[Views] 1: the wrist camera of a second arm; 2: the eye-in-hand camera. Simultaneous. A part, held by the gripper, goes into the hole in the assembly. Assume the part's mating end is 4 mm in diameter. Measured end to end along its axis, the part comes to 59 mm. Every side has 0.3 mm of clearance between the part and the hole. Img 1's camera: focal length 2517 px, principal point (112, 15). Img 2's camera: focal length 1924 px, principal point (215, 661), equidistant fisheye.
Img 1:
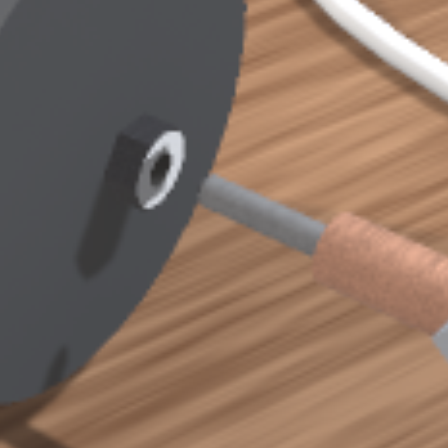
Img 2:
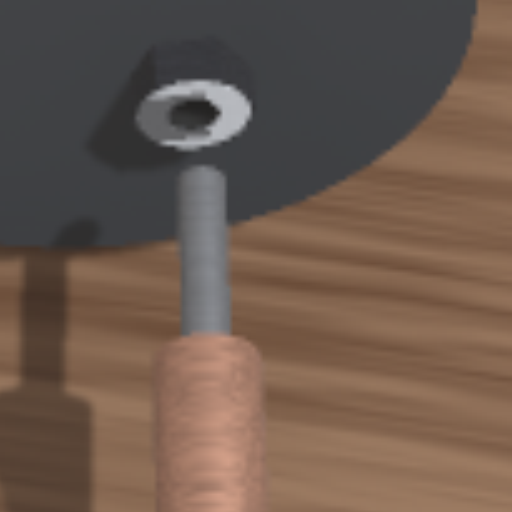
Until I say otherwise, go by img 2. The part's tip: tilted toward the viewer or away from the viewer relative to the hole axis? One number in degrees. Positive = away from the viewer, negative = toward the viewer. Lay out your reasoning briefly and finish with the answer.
If it were straight, the part would be seen about 56° from end-on
It's seen about 55° from end-on
Its back end leans 56 - 55 = 1° toward the viewer, so its tip points away from the viewer
Final answer: 1
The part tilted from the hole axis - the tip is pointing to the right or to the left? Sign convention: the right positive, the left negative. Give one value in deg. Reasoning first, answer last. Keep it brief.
Tip at (201, 174)
20 mm back along its center line: (207, 382)
If it were straight, that would be at (222, 384)
The difference has a component of 14.3 px to the left
At about 12.7 px/mm, that's 14.3 / 12.7 = 1.1 mm
Its back end leans asin(1.1 / 20) = 3° that way, so its tip points to the right
Final answer: 3
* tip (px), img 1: (204, 188)
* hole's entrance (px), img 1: (160, 169)
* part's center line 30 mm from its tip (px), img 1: (424, 289)
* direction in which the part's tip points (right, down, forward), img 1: [-0.79, -0.33, 0.52]
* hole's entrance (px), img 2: (193, 114)
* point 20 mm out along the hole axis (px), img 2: (213, 316)
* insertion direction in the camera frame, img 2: [-0.09, -0.94, 0.33]
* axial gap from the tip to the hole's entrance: 6.2 mm
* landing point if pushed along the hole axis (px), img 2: (195, 115)
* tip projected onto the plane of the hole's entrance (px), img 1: (161, 169)
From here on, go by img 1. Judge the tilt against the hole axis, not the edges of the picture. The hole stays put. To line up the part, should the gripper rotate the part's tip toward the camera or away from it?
Rotate the tip 3° toward the camera.
